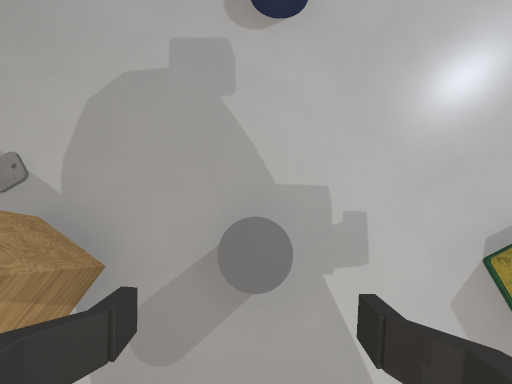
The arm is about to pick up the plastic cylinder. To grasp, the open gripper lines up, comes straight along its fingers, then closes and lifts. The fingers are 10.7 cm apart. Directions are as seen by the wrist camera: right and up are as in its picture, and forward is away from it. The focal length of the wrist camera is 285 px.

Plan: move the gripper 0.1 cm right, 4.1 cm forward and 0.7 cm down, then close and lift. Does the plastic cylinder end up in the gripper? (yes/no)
no

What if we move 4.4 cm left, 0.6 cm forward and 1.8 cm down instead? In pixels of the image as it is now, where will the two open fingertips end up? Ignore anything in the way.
(55, 339) and (266, 345)

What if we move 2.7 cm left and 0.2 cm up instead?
(81, 305) and (301, 312)
